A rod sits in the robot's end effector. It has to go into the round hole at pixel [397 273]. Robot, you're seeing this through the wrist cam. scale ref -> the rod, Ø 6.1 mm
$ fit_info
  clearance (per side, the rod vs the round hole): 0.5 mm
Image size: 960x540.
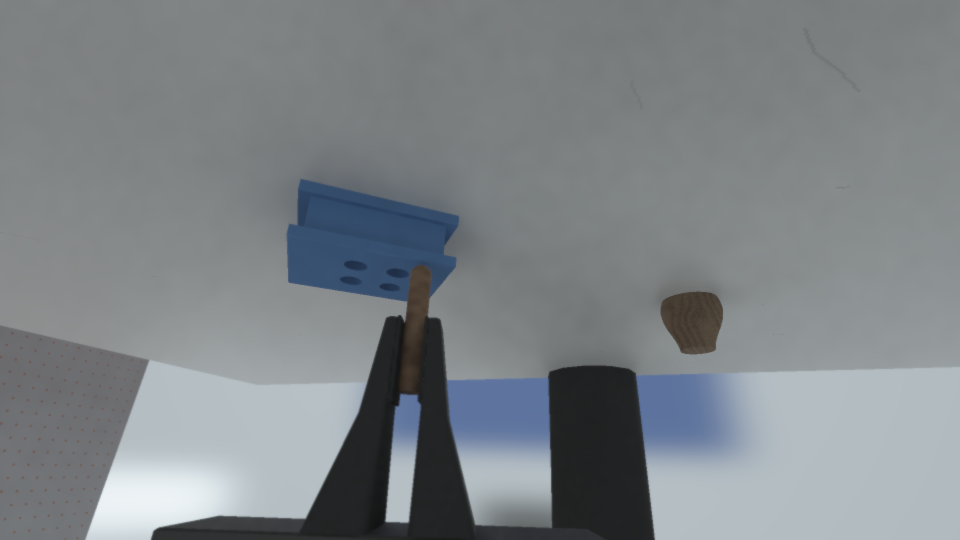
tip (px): [421, 266]
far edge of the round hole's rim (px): [397, 277]
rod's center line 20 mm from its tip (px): [415, 332]
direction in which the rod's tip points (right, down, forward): [0.03, -0.90, 0.43]
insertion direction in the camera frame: [0.03, -0.91, 0.42]
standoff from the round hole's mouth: 1.6 mm
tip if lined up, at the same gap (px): [397, 278]
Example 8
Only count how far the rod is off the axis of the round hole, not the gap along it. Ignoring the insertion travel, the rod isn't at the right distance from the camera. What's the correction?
Move it farther from the camera.
